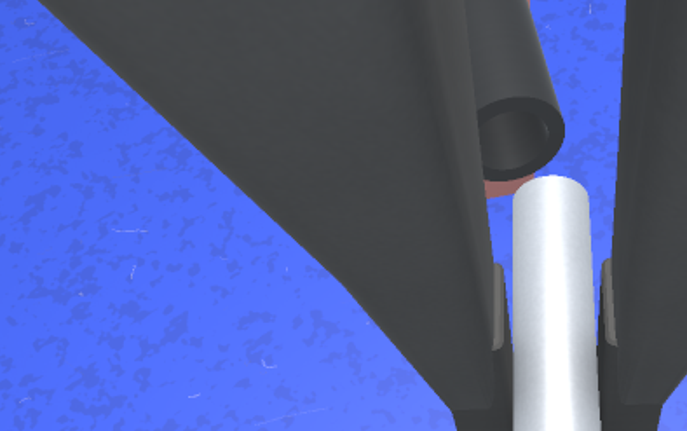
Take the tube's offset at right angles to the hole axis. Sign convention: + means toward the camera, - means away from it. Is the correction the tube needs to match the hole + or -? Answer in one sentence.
The correction is +.

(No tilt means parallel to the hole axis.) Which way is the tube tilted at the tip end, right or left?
Right

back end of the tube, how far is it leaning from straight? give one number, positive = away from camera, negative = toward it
-3°

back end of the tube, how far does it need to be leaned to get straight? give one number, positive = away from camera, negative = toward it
+3°

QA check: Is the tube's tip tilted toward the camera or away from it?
The tip is tilted 3° away from the camera.

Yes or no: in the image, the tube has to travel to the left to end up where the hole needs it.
Yes

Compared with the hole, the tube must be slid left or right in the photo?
Left

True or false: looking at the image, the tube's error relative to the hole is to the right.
True
